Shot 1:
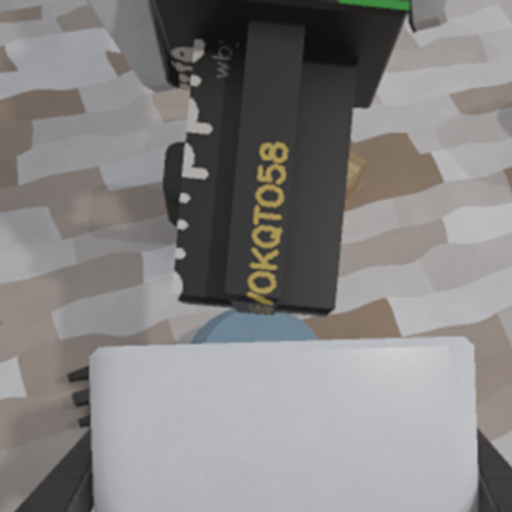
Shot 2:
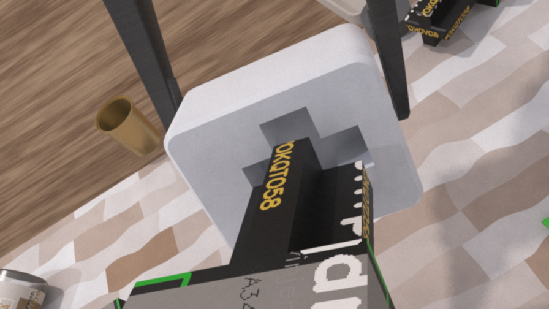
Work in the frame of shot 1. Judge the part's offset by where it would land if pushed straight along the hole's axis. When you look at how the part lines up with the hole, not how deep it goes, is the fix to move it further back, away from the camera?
No
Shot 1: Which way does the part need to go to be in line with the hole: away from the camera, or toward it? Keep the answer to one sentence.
It needs to go toward the camera.
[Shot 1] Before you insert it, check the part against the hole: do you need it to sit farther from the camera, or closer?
Closer
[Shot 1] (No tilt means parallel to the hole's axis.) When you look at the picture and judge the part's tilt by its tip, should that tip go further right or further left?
The tip should go further right.
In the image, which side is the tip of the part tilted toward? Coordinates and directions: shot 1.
Left
